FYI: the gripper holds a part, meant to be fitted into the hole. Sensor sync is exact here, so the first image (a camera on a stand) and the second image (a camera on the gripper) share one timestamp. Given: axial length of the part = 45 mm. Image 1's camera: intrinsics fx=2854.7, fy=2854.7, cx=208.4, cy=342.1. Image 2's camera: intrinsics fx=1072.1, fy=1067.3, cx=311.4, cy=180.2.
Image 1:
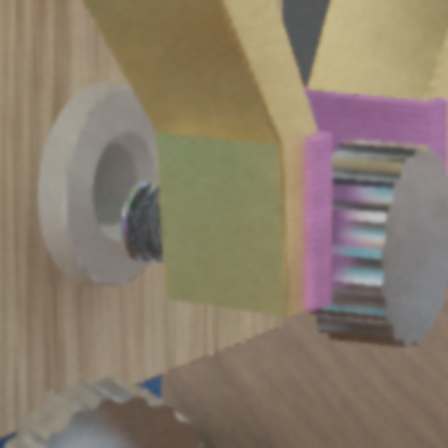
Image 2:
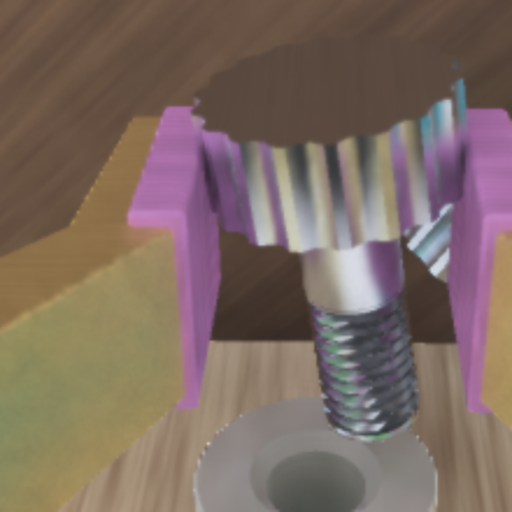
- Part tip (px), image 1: (137, 221)
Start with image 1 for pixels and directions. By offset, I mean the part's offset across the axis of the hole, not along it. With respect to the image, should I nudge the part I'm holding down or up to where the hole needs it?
up
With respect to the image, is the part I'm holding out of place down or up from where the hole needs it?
down
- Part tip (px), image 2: (373, 412)
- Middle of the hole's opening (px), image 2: (315, 474)
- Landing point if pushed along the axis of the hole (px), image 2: (371, 455)
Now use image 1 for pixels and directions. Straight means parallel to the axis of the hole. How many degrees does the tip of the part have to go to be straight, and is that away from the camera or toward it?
8°, away from the camera
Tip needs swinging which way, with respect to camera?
Away from the camera.
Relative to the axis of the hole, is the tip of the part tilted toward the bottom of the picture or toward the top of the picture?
Down
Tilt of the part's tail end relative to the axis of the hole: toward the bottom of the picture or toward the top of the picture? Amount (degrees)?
Up, 2°
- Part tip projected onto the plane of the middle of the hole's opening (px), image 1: (97, 216)
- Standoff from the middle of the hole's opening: 7.2 mm
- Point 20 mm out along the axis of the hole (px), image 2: (315, 345)
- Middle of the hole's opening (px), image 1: (124, 186)
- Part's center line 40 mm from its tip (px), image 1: (388, 244)
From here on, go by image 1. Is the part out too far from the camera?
No
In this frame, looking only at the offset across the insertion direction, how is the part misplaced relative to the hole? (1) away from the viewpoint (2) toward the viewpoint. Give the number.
2
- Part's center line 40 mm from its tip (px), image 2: (331, 124)
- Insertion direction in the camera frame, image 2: [0.00, 0.88, 0.47]
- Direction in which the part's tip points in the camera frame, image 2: [0.14, 0.87, 0.47]
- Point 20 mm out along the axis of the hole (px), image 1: (235, 199)
